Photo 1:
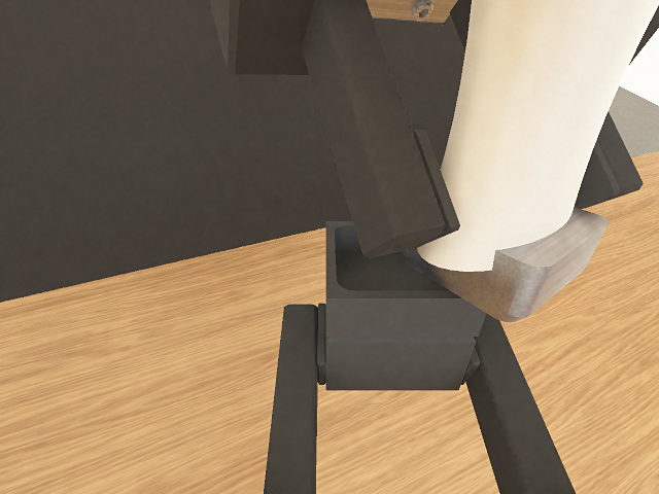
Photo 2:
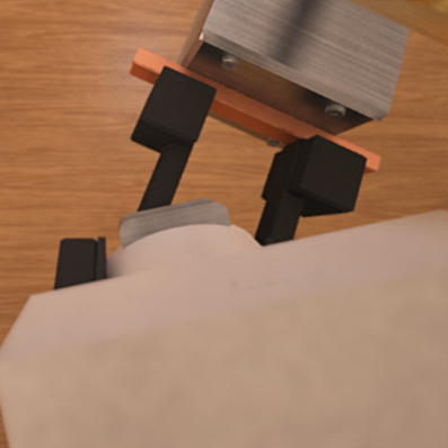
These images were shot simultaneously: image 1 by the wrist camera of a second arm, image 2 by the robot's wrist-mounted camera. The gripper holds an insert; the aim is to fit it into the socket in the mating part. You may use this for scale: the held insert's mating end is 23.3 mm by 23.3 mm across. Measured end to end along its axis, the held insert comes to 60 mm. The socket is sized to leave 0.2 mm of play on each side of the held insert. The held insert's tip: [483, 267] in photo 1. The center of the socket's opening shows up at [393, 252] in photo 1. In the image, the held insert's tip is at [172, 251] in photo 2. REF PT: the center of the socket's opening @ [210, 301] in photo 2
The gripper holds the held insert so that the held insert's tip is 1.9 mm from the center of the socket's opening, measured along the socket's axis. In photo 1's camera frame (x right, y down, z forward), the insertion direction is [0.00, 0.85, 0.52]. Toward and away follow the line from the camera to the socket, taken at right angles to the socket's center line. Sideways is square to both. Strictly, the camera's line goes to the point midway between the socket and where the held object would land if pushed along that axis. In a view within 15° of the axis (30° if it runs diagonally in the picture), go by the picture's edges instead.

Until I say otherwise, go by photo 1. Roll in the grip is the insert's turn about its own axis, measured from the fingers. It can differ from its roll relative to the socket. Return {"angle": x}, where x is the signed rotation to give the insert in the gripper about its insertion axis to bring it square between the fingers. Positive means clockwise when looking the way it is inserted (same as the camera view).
{"angle": 12}
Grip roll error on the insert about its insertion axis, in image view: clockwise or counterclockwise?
counterclockwise
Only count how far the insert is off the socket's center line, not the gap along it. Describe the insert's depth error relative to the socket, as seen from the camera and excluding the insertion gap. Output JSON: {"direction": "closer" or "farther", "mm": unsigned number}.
{"direction": "closer", "mm": 1.6}
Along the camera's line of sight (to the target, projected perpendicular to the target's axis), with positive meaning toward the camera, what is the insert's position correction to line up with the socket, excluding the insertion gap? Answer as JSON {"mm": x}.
{"mm": -1.6}
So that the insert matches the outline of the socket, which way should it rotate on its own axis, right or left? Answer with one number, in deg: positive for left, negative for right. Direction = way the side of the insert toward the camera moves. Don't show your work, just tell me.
+36
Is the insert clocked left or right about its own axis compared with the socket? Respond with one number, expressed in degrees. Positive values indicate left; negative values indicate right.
-36
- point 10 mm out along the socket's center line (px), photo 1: [399, 208]
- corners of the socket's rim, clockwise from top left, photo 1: [334, 225], [434, 225], [475, 290], [337, 290]
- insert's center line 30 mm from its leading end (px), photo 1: [543, 81]
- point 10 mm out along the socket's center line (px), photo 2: [224, 318]
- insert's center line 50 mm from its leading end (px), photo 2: [267, 374]
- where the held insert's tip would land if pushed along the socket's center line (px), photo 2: [170, 249]
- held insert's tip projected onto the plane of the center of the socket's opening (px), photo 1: [480, 276]
